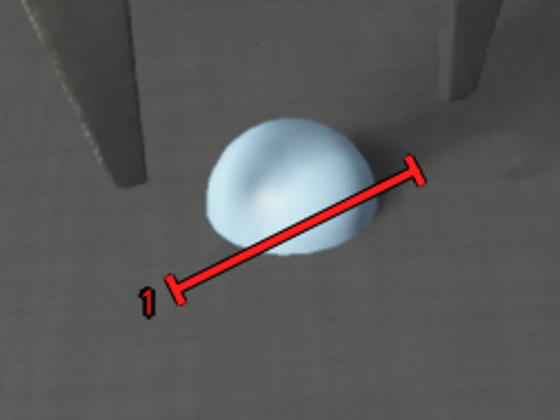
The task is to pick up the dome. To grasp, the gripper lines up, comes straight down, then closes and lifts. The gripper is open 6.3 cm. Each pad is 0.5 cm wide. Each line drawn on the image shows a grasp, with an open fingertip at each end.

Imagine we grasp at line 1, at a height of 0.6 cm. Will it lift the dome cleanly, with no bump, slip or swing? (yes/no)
no
